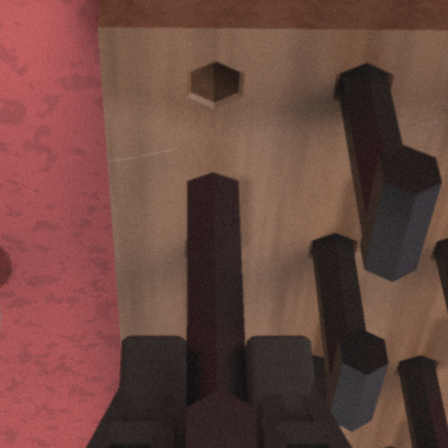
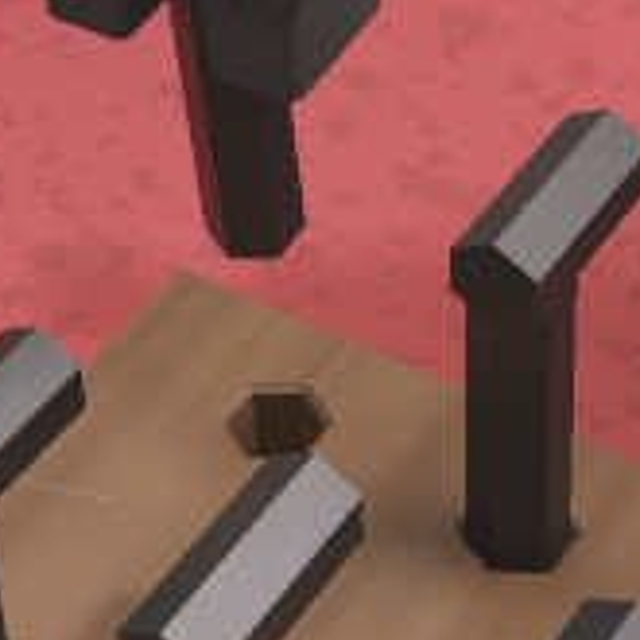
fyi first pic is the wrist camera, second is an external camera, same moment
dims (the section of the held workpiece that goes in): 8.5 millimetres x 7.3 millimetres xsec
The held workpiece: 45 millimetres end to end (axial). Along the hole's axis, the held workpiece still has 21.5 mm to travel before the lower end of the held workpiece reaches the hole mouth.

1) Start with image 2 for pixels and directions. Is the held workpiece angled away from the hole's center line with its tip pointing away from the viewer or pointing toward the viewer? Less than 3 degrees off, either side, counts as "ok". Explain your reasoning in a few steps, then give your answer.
If it were straight, the held workpiece would be seen about 49° from end-on
It's seen about 44° from end-on
Its rear end leans 49 - 44 = 5° toward the viewer, so its tip points away from the viewer
=> away
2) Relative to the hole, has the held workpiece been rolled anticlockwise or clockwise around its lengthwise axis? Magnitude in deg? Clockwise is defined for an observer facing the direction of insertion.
1 degree anticlockwise
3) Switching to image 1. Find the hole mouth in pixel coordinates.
(215, 85)
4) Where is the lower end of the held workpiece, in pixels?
(212, 186)
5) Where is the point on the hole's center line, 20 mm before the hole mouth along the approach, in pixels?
(217, 179)
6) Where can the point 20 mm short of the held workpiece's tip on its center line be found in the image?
(214, 313)
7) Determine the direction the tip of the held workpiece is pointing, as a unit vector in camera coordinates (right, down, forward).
[0.00, -0.75, 0.66]
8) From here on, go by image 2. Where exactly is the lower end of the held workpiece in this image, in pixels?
(256, 231)
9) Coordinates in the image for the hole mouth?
(275, 419)
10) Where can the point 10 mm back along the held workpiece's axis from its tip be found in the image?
(243, 144)
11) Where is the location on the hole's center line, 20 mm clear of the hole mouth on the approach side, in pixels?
(263, 249)
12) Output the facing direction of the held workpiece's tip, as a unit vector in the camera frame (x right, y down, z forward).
[0.17, 0.75, 0.63]
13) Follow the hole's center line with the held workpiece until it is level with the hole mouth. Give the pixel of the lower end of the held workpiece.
(268, 415)
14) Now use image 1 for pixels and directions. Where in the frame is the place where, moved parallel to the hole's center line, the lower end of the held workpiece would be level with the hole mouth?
(210, 84)
